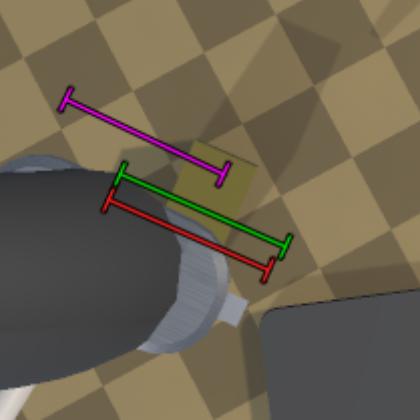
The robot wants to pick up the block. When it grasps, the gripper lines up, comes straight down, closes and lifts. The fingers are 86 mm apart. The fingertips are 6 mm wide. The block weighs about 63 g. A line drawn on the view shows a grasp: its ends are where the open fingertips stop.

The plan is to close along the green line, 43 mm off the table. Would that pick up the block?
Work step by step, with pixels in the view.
Open fingertips: (120, 174) and (285, 246)
Way in: clear.
Between the pads: nothing. They close 6 mm short of it.
Answer: No
